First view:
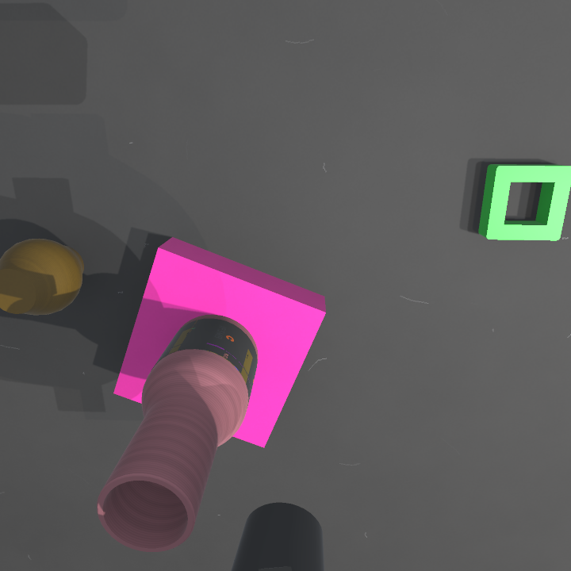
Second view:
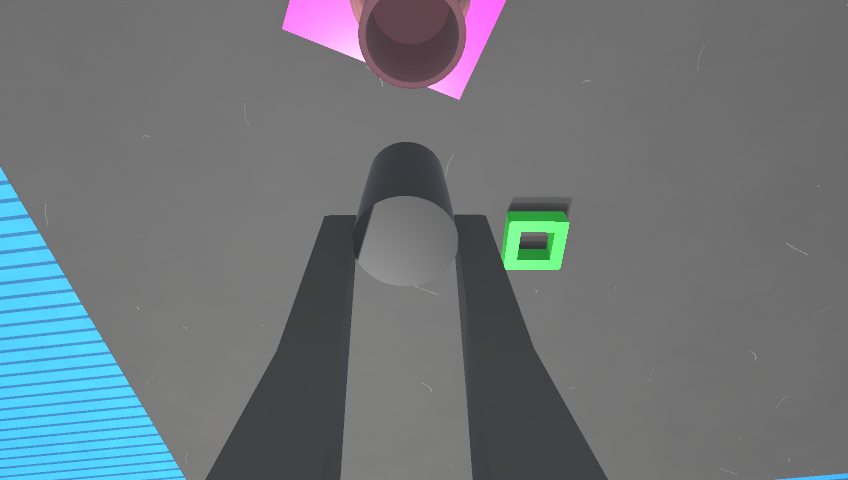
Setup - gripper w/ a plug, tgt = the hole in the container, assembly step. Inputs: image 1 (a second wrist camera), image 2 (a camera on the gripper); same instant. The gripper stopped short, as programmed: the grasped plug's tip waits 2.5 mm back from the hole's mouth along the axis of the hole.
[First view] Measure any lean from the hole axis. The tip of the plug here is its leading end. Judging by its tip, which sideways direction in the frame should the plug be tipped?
Left
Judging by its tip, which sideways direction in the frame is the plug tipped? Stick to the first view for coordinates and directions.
Right
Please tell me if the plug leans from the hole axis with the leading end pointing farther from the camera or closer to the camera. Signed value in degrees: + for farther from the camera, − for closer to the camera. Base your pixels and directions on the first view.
-1
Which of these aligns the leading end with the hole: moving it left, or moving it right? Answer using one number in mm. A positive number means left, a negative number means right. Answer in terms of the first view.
31.5
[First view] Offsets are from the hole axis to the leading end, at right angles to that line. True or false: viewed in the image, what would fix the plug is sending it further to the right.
False
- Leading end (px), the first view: (283, 533)
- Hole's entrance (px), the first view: (145, 515)
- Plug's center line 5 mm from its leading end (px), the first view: (280, 553)
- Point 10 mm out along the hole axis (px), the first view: (128, 553)
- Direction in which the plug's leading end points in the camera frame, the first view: [0.10, -0.32, 0.94]
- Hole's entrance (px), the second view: (412, 36)
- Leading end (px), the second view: (406, 176)
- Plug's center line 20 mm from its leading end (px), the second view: (405, 216)
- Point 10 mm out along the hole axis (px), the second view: (413, 50)
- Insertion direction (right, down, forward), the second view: [-0.02, -0.56, 0.83]
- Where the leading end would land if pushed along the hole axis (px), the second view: (406, 171)
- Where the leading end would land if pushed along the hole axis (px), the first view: (284, 524)
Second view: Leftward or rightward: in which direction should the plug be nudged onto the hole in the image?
Rightward
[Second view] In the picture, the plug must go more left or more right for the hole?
More right
